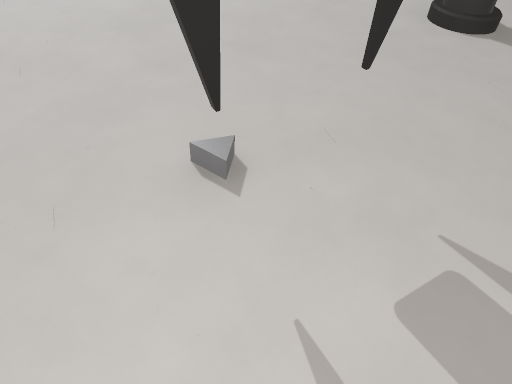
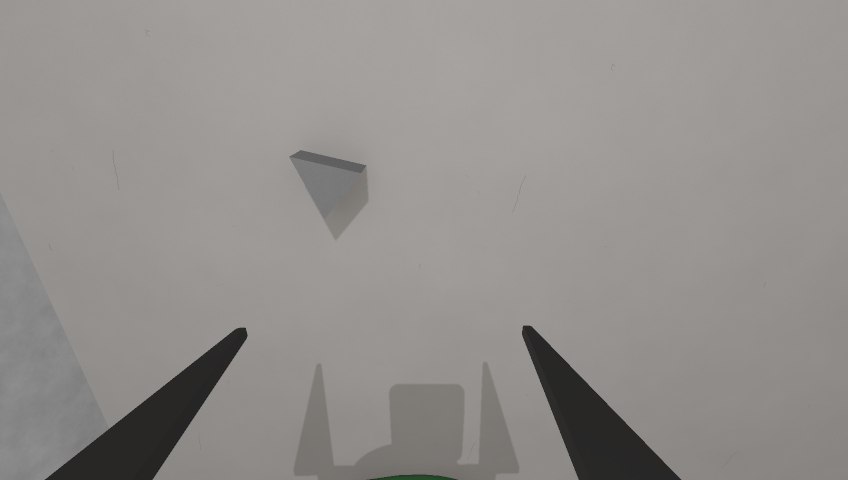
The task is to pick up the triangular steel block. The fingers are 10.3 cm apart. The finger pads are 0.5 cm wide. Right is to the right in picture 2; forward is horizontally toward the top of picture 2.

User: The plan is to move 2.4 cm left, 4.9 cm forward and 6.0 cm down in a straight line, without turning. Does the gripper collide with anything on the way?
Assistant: No
